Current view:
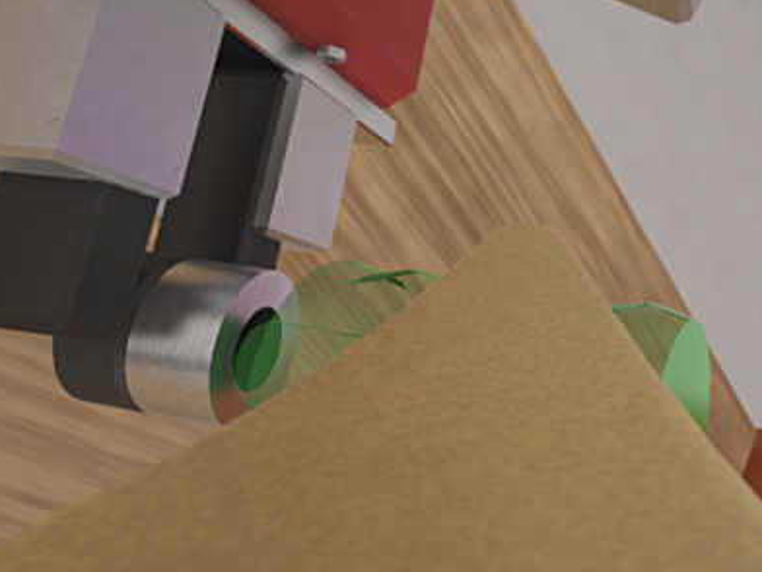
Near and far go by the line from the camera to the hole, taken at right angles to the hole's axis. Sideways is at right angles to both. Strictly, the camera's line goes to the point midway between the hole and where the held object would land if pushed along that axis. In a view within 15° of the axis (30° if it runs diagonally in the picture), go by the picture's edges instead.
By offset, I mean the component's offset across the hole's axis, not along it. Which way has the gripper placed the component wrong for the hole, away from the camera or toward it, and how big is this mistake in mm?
Toward the camera, 2.1 mm.

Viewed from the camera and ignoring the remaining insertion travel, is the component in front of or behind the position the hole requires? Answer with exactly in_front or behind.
in_front

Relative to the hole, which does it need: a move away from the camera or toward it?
away

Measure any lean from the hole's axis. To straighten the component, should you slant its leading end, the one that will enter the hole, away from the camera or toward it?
toward

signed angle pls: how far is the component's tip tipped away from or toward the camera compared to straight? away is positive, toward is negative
+10.3°

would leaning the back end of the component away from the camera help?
yes

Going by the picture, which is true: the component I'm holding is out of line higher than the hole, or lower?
lower

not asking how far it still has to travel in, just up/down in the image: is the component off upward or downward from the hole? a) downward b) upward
a
